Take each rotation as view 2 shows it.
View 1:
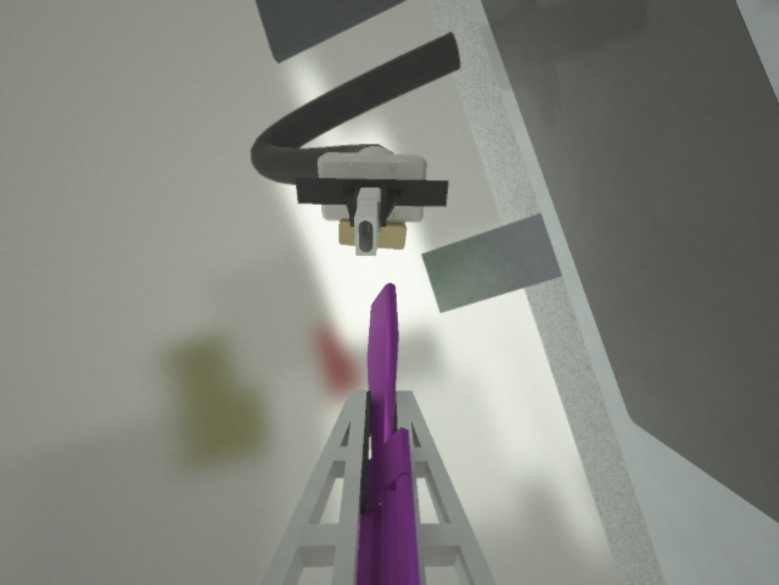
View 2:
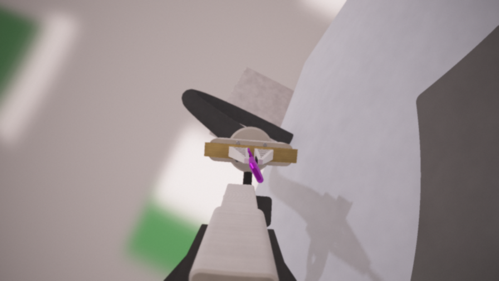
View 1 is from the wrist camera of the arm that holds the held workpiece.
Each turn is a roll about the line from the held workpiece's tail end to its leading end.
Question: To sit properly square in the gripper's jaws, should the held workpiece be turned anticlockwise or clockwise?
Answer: Clockwise
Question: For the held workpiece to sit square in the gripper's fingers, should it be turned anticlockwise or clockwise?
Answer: Clockwise
